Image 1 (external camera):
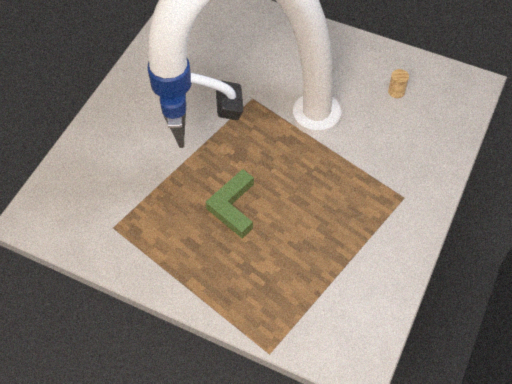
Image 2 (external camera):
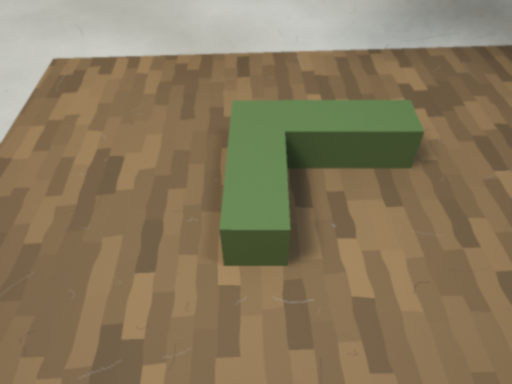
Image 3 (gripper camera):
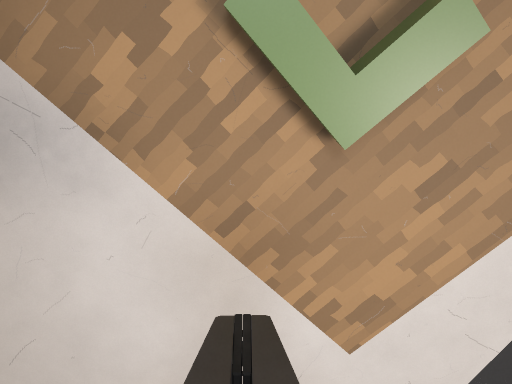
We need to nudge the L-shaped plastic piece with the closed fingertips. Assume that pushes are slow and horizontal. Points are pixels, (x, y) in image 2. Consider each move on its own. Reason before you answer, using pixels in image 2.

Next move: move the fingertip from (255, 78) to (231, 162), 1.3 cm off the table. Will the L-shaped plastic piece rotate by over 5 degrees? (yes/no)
Center of mass: (297, 155)
Looking along the push, its line passes 3.1 cm right of the center of mass.
Pushing on the right turns it counterclockwise.
Answer: yes

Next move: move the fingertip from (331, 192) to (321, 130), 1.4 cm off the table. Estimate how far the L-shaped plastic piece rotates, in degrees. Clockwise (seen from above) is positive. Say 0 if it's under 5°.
Center of mass: (297, 155)
Looking along the push, its line passes 1.3 cm right of the center of mass.
Pushing on the right turns it counterclockwise.
Answer: -20

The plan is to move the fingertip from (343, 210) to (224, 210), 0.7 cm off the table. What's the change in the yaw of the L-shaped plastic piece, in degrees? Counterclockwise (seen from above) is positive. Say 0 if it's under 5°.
Center of mass: (297, 155)
Looking along the push, its line passes 3.2 cm left of the center of mass.
Pushing on the left turns it clockwise.
Answer: -32

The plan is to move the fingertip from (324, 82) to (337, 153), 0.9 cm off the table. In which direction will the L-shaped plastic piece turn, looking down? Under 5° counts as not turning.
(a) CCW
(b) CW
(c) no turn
Center of mass: (297, 155)
Looking along the push, its line passes 2.0 cm left of the center of mass.
Pushing on the left turns it clockwise.
Answer: b

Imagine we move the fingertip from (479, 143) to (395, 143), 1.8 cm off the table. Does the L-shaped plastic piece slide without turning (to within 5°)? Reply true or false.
Center of mass: (297, 155)
Looking along the push, its line passes 0.2 cm right of the center of mass.
That leaves almost no lever to turn it.
Answer: true

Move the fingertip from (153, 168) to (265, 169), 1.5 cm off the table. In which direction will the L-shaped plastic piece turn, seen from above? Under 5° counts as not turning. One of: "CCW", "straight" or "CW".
Center of mass: (297, 155)
Looking along the push, its line passes 1.3 cm right of the center of mass.
Pushing on the right turns it counterclockwise.
Answer: CCW
